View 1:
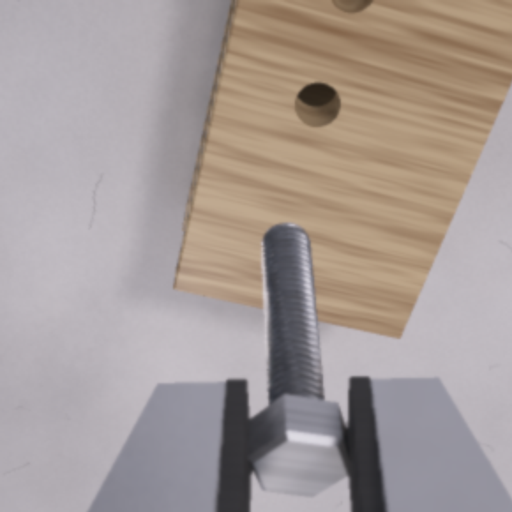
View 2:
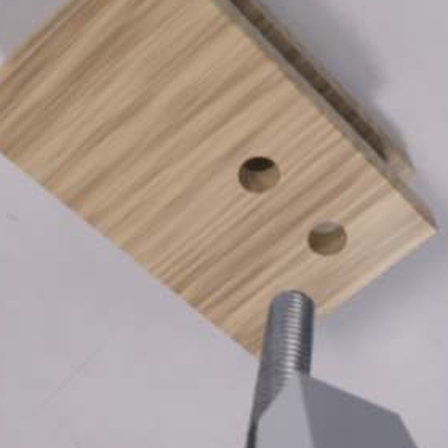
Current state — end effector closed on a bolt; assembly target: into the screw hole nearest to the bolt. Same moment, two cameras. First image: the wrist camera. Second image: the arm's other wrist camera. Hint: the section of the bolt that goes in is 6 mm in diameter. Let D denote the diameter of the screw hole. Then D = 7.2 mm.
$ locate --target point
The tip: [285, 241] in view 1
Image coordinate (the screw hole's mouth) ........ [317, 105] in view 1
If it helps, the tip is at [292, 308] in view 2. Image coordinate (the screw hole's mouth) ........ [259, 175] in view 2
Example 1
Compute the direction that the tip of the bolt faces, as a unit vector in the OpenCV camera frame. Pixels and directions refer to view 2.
[0.04, -0.42, 0.91]

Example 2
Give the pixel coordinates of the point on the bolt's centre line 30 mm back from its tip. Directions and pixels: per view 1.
[298, 429]

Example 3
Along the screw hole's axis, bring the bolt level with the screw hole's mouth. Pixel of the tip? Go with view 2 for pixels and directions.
[279, 154]

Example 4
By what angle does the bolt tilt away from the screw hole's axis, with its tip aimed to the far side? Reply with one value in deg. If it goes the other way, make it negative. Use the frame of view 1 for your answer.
-7

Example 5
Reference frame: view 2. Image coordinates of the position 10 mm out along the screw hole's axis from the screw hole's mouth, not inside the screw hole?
[260, 204]

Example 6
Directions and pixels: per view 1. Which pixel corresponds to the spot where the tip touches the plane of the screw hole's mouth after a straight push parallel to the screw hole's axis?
[285, 99]

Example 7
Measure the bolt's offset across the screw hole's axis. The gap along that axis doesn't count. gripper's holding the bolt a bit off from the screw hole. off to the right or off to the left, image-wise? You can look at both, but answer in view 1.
to the left

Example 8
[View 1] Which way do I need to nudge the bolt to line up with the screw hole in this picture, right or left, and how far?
Right, 5.0 mm

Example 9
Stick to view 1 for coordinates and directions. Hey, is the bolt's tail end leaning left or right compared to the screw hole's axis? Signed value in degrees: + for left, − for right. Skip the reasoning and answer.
-2

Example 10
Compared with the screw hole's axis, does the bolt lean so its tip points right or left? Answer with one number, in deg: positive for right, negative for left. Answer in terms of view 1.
-2

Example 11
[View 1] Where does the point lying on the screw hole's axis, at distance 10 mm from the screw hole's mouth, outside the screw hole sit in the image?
[319, 132]

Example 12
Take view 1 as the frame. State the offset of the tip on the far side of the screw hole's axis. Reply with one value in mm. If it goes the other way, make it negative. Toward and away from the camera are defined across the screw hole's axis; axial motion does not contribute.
-1.1

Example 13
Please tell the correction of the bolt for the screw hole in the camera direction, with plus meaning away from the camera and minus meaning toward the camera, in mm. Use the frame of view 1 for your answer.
+1.1 mm

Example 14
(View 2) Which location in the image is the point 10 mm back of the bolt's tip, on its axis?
[285, 359]

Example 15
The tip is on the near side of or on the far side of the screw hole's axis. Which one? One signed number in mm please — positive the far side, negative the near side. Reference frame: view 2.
-3.6
